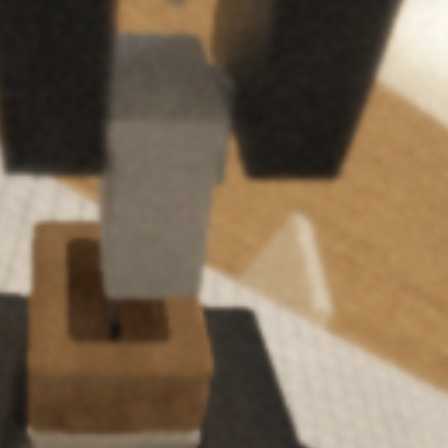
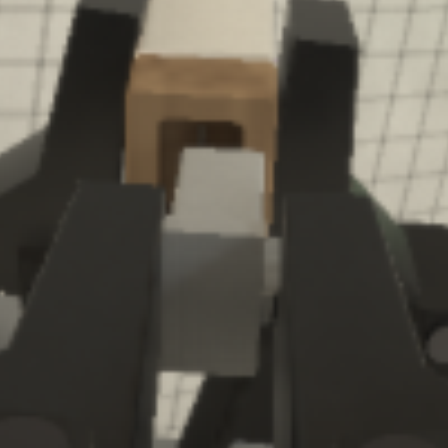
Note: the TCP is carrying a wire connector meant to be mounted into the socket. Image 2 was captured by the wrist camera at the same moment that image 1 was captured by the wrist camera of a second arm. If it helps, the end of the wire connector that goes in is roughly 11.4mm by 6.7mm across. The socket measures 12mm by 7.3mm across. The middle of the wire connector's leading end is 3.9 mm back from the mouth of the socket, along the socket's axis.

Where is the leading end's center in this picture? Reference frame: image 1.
[146, 249]
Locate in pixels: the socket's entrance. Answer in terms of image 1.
[115, 287]
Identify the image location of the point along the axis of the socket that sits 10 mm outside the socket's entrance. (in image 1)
[124, 179]
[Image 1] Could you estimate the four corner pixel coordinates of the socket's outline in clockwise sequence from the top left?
[65, 238], [156, 239], [172, 343], [67, 343]
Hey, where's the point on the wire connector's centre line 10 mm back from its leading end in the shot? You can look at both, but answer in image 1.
[154, 131]
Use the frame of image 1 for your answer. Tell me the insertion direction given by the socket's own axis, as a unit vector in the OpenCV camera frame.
[-0.07, 0.90, 0.43]
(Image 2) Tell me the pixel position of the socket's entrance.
[198, 181]
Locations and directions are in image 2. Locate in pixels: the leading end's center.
[220, 207]
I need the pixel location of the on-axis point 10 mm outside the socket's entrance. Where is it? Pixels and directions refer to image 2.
[192, 245]
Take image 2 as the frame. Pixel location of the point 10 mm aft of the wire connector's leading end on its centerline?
[214, 273]
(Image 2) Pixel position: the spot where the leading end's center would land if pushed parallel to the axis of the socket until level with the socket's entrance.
[222, 183]
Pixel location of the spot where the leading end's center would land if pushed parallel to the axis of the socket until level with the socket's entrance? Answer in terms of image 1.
[142, 289]
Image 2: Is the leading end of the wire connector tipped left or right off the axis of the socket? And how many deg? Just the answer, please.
1 deg right
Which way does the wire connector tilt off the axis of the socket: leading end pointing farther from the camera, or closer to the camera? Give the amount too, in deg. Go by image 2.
1 deg farther
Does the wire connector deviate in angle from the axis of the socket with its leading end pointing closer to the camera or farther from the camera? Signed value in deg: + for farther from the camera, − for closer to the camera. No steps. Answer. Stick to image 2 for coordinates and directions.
1
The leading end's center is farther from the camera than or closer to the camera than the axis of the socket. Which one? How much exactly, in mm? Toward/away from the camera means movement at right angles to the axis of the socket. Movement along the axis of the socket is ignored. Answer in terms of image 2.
0.1 mm farther
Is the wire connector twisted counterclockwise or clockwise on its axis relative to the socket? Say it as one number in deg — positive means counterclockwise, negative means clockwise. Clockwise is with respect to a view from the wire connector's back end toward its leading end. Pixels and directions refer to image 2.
0
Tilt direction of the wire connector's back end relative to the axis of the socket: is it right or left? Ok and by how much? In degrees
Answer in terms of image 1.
1 deg left
